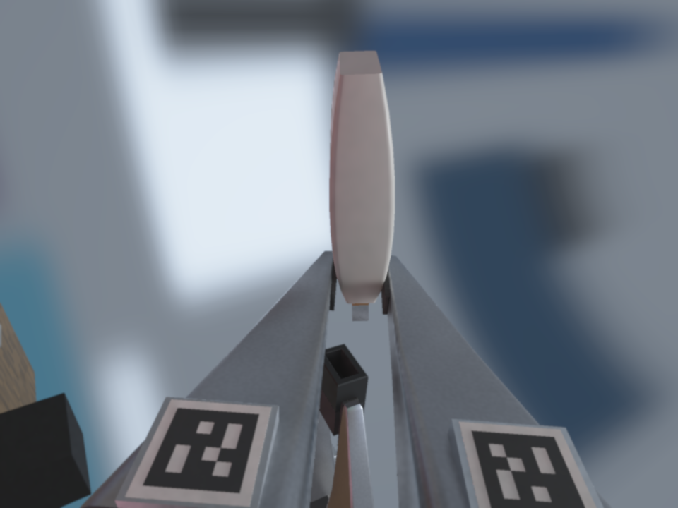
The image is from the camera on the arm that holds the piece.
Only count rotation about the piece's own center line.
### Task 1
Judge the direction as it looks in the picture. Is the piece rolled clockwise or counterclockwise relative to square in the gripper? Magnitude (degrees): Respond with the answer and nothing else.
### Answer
3 deg counterclockwise
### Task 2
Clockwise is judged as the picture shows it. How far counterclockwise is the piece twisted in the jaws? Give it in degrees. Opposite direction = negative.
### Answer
3
